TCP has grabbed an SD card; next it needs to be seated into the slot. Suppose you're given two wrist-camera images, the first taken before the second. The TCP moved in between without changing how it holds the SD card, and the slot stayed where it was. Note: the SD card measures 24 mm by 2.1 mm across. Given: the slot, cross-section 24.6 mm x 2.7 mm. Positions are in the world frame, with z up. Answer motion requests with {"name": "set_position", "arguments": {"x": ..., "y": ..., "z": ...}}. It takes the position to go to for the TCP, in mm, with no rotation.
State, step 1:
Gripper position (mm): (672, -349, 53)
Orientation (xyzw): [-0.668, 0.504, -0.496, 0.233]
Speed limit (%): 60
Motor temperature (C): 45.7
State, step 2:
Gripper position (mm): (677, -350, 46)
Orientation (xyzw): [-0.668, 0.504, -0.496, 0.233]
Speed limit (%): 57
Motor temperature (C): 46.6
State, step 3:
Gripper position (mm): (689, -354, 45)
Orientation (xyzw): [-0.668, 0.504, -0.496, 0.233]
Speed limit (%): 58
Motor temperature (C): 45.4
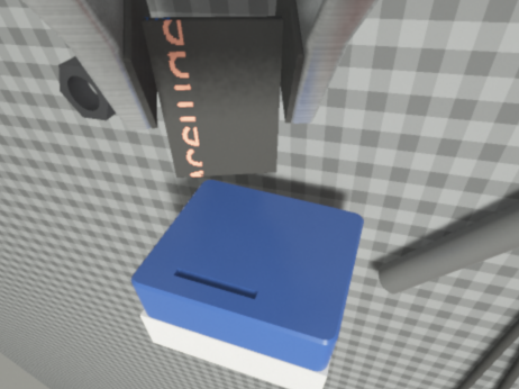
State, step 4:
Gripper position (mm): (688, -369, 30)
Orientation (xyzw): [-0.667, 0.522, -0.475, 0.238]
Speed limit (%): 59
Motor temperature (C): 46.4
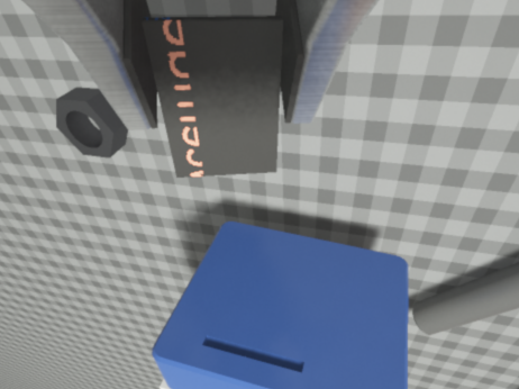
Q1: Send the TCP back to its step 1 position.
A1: {"name": "set_position", "arguments": {"x": 672, "y": -349, "z": 53}}
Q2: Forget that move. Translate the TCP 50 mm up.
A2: {"name": "set_position", "arguments": {"x": 688, "y": -369, "z": 80}}
